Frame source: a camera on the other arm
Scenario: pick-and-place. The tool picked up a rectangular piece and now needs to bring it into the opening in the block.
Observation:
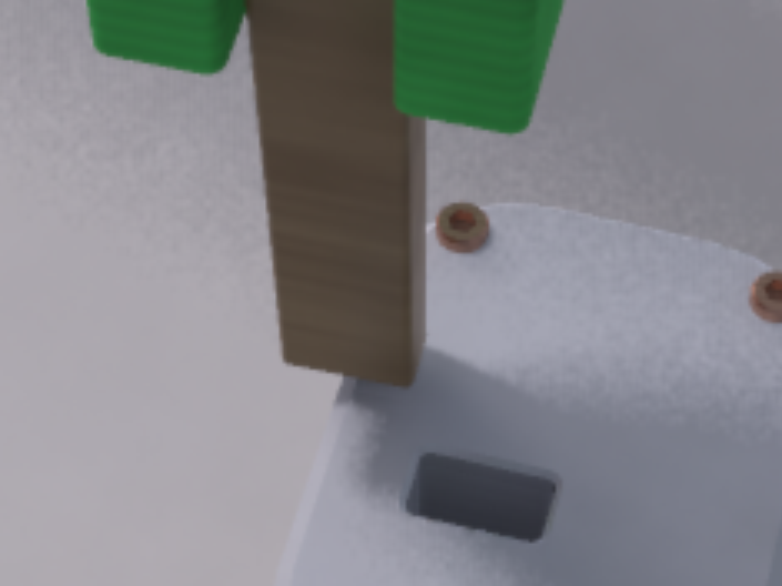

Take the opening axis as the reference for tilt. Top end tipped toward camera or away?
toward
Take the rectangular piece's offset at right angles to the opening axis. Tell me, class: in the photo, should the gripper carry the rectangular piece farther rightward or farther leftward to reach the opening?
It should carry it farther rightward.
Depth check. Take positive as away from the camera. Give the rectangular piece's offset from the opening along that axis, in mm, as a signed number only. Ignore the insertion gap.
+11.7
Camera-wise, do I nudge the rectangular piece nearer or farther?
nearer
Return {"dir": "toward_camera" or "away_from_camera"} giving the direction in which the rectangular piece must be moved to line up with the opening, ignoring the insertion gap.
{"dir": "toward_camera"}
